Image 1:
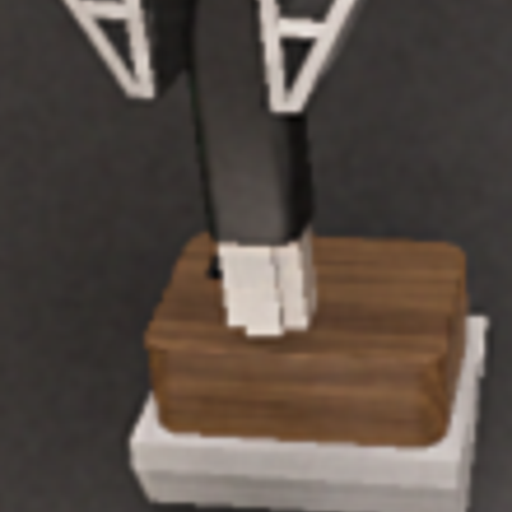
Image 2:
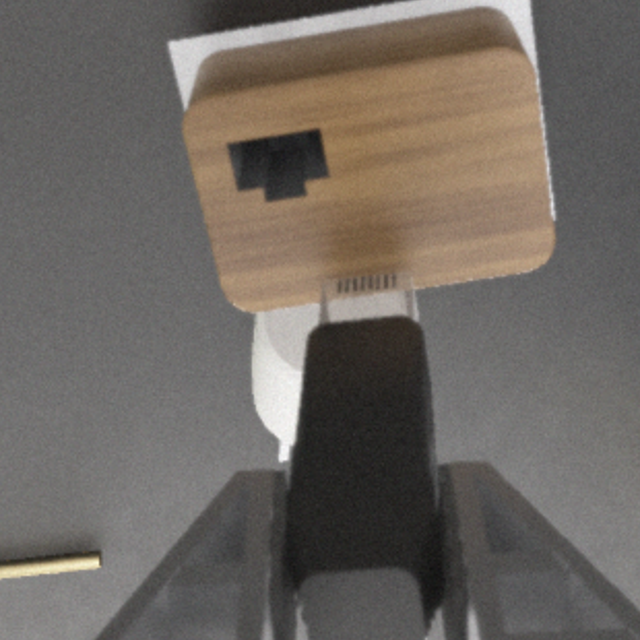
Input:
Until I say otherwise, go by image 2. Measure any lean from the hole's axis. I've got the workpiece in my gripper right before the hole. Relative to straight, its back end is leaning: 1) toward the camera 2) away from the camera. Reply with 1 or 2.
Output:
1
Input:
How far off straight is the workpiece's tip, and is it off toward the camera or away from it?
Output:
4°, away from the camera
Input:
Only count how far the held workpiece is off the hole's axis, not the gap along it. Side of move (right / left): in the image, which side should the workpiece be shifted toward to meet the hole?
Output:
Left
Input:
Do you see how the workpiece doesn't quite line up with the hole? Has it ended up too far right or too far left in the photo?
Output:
It's ended up too far right.
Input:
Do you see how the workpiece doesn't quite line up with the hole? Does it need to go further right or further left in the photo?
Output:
It needs to go further left.
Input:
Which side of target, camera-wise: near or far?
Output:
Far.
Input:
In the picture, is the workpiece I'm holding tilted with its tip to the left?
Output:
No
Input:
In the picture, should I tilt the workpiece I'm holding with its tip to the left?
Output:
Yes
